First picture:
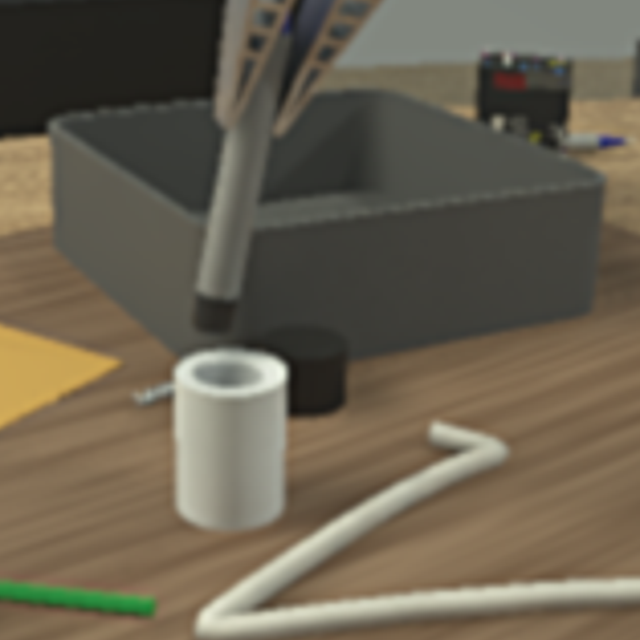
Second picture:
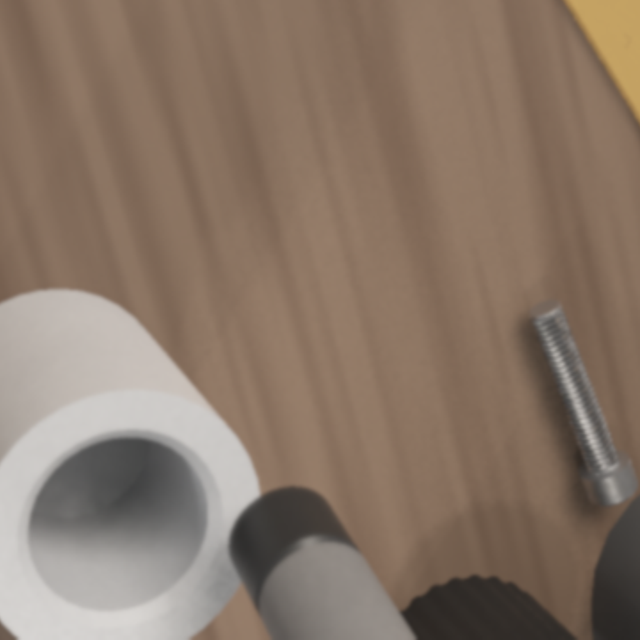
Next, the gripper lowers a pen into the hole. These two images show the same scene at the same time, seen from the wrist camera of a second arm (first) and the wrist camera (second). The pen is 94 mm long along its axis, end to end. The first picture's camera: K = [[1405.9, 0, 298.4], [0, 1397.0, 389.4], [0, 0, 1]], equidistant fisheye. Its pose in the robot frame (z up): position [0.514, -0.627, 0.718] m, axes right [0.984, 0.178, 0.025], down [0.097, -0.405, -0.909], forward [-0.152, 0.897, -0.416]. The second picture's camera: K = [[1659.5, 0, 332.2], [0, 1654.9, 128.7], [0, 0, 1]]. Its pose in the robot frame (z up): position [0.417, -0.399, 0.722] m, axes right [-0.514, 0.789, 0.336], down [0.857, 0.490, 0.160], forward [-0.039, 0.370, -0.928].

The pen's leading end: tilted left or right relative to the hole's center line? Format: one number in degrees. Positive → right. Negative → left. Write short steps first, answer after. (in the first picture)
Leading end at (210,330)
50 mm back along its center line: (251,120)
If it were straight, that would be at (211,120)
The difference has a component of 40.9 px right
At about 4.53 px/mm, that's 40.9 / 4.53 = 9.0 mm
Its tail end leans asin(9.0 / 50) = 10° that way, so its leading end points left
Answer: -10

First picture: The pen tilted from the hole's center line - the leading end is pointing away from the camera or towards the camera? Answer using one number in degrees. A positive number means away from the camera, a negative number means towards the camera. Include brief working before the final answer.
If it were straight, the pen would be seen about 68° from end-on
It's seen about 73° from end-on
Its tail end leans 73 - 68 = 5° away from the camera, so its leading end points towards the camera
Answer: -5

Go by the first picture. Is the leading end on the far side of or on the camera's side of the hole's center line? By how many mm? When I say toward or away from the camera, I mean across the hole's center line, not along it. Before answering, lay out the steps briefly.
The first picture: leading end at (210,330), hole at (230,372)
The second picture: leading end at (278,528), hole at (122,529)
Let g be the gap along the axis, d the offset away from the first picture's camera, and s the offset to the right in the first picture
s ≈ -4.7 mm
In the first picture it looks 9.7 mm out along the axis: 0.91 g + 0.41 d = 9.7
In the second picture it looks 11.3 mm across the axis (right is positive): 0.7 d - 0.72 s = 11.3
Solving: g = 5.6 mm, d = 11.3 mm
Answer: far side, 11.3 mm

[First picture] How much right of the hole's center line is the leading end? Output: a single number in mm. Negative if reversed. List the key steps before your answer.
Leading end at (210,330), hole at (230,372)
Gap along the axis ≈ 5.6 mm
Pushed straight in, it lands at (210,352)
Its miss has a component of 20.6 px left
Scale that way ≈ 4.36 px/mm
Offset = 20.6 / 4.36 = 4.7 mm
Answer: -4.7

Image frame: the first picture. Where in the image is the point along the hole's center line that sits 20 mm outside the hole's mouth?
(231,289)

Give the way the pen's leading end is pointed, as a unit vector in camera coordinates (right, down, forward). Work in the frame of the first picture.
[-0.20, 0.93, 0.31]

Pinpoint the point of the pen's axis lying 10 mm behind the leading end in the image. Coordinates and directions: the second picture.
(318,598)

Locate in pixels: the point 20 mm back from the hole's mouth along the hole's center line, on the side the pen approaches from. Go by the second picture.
(180,631)

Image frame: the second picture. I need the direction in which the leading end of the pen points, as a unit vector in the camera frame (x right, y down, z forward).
[-0.35, -0.35, 0.87]

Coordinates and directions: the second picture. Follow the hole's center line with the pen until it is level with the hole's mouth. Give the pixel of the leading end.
(258,504)

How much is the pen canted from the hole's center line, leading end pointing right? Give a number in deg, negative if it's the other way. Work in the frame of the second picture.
-1

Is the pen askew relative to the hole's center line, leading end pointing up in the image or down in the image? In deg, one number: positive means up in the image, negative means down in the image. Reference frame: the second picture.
12

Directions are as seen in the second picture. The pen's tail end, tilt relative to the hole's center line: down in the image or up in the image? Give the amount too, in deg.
down, 12 deg
